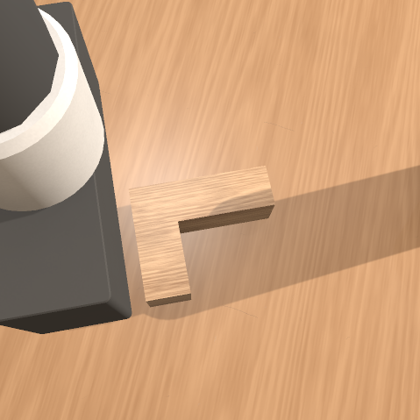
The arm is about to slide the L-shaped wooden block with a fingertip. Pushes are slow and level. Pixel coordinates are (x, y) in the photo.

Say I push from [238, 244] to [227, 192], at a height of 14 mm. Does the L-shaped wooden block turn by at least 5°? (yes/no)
yes
